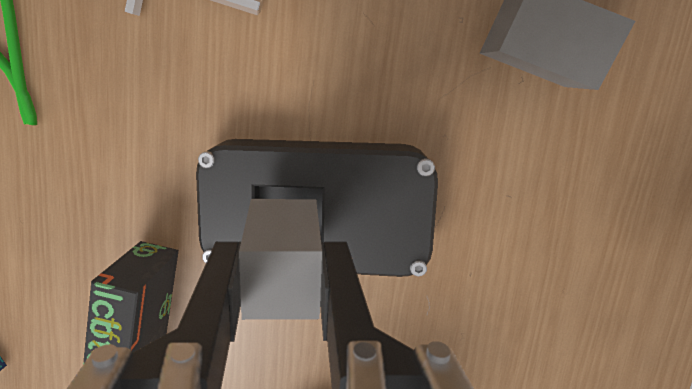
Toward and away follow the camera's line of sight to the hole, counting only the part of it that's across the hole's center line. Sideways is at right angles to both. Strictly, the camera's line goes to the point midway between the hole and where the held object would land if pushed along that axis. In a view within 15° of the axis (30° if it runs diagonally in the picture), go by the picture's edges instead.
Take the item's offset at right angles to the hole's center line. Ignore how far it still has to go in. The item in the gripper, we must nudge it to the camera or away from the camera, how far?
Away from the camera, 1 mm.
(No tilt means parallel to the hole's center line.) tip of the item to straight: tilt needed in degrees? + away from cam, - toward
+4°
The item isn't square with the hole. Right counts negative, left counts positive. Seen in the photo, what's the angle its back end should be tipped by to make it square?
10°
